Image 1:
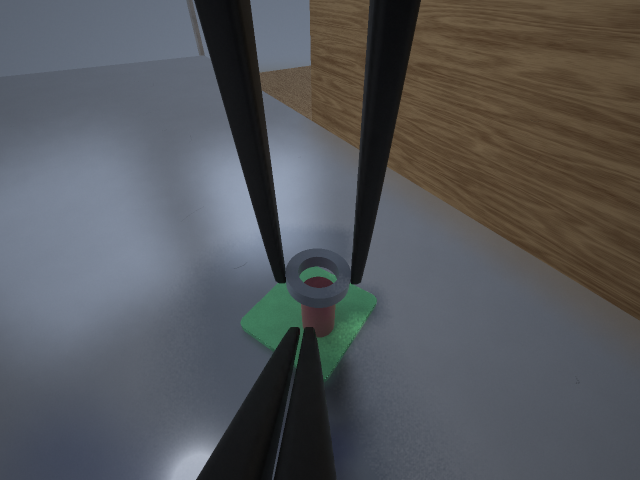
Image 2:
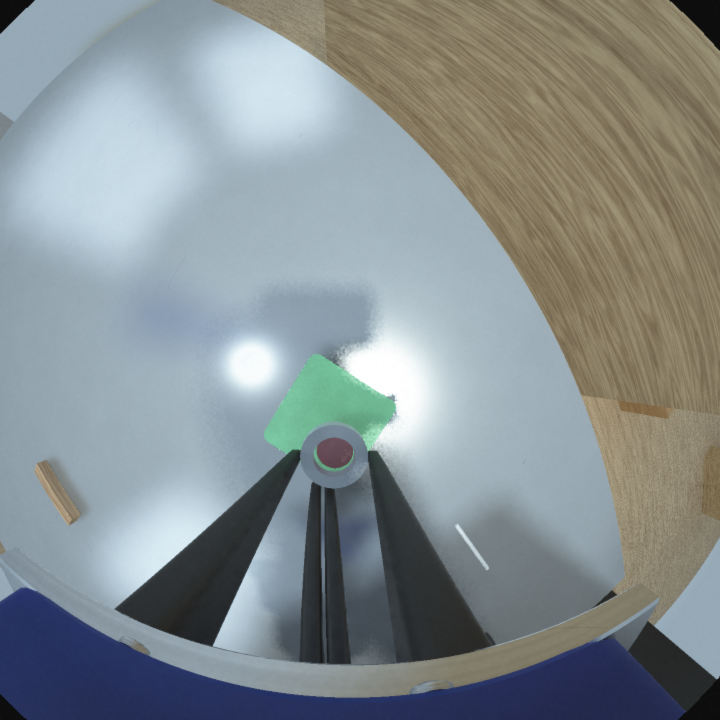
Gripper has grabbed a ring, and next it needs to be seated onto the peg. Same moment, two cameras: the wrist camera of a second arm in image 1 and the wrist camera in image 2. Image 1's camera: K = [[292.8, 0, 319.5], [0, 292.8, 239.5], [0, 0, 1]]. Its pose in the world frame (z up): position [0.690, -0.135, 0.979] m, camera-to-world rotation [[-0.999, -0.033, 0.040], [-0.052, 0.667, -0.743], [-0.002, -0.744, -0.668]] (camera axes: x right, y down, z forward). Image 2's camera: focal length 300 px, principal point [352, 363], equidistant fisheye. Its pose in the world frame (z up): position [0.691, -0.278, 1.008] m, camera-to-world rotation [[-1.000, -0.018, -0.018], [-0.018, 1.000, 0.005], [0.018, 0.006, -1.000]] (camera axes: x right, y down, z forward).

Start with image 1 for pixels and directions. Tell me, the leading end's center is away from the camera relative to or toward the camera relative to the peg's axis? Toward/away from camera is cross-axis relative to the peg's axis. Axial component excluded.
Away
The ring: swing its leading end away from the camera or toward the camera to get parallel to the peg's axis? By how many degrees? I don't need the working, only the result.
1.3° toward
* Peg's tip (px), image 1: [318, 290]
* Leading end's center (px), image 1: [317, 281]
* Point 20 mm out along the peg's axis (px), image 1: [317, 264]
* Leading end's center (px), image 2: [333, 452]
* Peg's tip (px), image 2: [334, 451]
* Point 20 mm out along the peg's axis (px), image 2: [333, 463]
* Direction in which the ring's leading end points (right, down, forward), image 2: [-0.08, -0.02, 1.00]
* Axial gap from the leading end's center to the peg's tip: 6.0 mm
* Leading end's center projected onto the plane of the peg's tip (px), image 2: [334, 449]
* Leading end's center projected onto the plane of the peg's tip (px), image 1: [317, 288]
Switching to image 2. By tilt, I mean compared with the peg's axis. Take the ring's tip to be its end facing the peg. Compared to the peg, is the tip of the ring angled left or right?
Left.
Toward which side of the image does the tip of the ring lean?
Left
